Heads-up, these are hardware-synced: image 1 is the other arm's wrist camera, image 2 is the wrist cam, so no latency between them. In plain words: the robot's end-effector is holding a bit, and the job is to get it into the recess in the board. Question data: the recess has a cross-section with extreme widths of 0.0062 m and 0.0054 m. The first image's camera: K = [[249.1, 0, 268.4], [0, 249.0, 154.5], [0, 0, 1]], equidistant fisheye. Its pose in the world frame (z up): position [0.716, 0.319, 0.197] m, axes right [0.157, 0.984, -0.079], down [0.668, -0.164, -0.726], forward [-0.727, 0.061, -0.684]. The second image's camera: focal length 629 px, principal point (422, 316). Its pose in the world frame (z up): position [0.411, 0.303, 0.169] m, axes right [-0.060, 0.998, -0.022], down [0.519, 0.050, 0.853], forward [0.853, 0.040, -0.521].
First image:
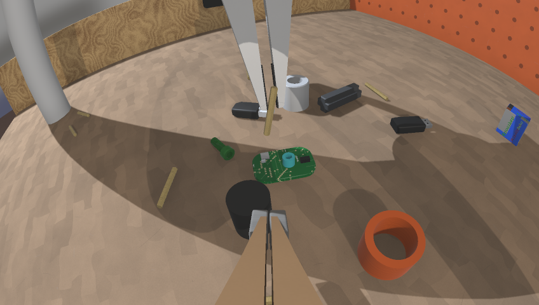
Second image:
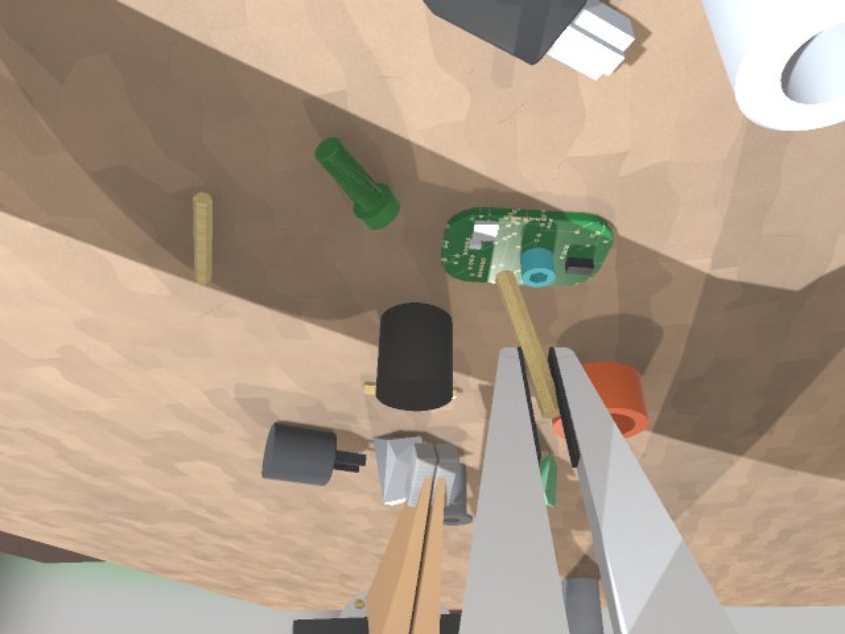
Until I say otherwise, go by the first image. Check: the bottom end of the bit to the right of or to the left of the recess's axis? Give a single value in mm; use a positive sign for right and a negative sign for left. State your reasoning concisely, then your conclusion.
Tip at (266, 134), recess at (288, 156)
Gap along the axis ≈ 12.4 mm
Pushed straight in, it lands at (267, 145)
Its miss has a component of 19.9 px left
Scale that way ≈ 1.18 px/mm
Offset = 19.9 / 1.18 = 16.9 mm
Answer: -16.9
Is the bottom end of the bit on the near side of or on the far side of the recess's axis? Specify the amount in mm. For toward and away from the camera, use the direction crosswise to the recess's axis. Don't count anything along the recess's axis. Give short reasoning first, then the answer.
The first image: tip at (266, 134), recess at (288, 156)
The second image: tip at (503, 275), recess at (538, 277)
Let g be the gap along the axis, d the offset away from the first image's camera, and s the offset to the right in the first image
s ≈ -16.9 mm
In the first image it looks 19.2 mm out along the axis: 0.72 g + 0.69 d + 0.04 s = 19.2
In the second image it looks -1.7 mm out along the axis: 0.82 g - 0.52 d + 0.22 s = -1.7
Solving: g = 12.5 mm, d = 15.8 mm
Answer: 15.8 mm to the far side
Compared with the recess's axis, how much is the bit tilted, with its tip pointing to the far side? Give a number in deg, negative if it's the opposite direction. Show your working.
If it were straight, the bit would be seen about 52° from end-on
It's seen about 56° from end-on
Its rear end leans 56 - 52 = 4° to the far side, so its tip points to the near side
Answer: -4
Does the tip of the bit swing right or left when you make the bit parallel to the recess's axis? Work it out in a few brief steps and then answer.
Tip at (266, 134)
30 mm back along its center line: (271, 102)
If it were straight, that would be at (263, 104)
The difference has a component of 8.6 px right
At about 1.3 px/mm, that's 8.6 / 1.3 = 6.6 mm
Its rear end leans asin(6.6 / 30) = 13° that way, so its tip points left
Answer: Right
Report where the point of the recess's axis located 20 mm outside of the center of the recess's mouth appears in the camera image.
(287, 137)
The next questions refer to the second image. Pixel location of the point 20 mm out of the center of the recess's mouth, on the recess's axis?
(543, 332)
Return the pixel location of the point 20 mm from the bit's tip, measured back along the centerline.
(525, 334)
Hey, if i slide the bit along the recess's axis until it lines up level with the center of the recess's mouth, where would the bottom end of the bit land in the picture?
(501, 239)
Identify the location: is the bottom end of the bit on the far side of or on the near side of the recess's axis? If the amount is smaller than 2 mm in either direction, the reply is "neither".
Near side
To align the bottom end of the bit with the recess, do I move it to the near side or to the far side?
Far side
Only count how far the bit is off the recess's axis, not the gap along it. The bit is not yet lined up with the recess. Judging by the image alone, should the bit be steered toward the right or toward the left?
Toward the right
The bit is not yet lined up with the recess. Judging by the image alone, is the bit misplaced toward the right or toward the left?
Toward the left
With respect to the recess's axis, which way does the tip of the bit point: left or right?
Left
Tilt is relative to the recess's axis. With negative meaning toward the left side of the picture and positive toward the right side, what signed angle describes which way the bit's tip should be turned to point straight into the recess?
+13°
